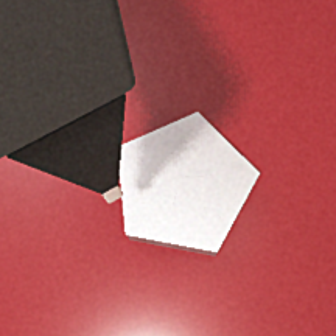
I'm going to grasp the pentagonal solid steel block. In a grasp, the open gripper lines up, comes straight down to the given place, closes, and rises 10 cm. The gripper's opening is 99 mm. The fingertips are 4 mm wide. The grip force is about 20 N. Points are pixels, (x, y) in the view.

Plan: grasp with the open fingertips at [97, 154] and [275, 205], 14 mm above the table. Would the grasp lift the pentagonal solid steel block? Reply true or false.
true
